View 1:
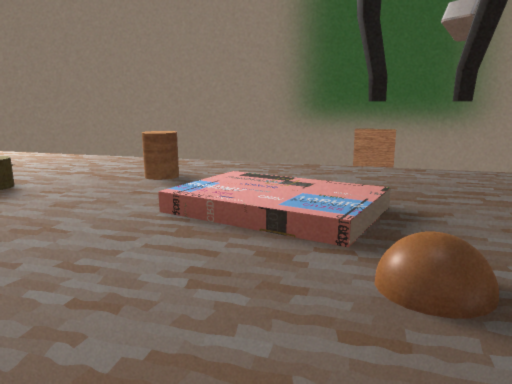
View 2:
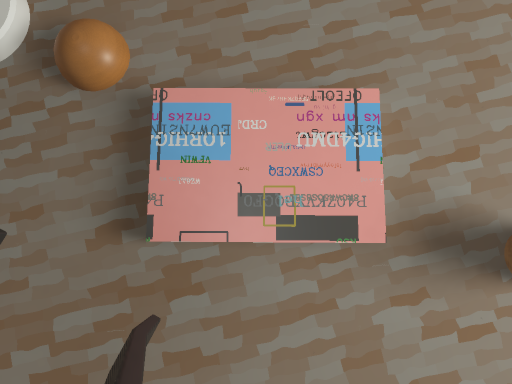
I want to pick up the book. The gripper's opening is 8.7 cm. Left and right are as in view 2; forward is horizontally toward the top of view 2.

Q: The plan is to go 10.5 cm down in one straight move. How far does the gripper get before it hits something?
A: About 10.0 cm
